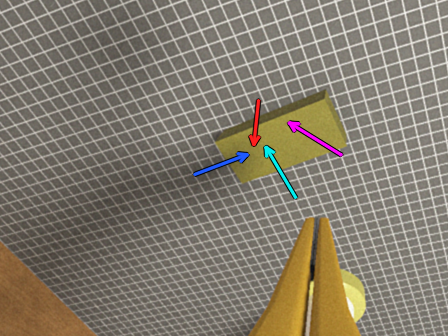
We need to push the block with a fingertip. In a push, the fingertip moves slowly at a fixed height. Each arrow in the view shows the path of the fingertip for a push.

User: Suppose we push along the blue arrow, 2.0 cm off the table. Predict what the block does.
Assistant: It slides along with almost no turn.
